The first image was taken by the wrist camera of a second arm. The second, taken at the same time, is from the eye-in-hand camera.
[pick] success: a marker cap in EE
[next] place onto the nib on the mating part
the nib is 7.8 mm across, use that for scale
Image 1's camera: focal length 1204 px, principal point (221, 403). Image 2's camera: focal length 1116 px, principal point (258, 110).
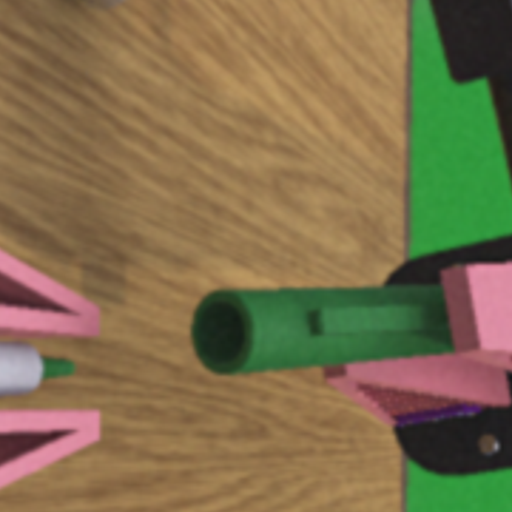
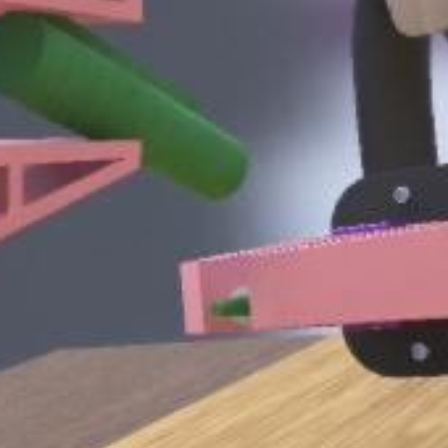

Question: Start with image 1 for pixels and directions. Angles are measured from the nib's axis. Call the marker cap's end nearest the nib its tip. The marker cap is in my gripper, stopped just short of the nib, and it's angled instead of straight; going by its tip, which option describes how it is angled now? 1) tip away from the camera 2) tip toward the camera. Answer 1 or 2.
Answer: 1

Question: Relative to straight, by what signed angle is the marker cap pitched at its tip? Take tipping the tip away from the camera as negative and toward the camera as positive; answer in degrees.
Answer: -12.9°

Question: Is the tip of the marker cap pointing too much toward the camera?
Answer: No

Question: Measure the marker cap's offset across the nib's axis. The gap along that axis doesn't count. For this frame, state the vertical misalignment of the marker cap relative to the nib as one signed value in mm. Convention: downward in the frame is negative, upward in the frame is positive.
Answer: +5.0 mm

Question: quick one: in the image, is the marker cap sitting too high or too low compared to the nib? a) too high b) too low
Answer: a

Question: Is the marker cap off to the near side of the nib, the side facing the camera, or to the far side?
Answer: near

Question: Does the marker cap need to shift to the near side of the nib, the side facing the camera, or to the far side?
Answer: far

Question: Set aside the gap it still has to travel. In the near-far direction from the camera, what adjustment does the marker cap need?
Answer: Move it farther from the camera.

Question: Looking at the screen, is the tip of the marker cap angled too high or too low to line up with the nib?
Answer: Too low
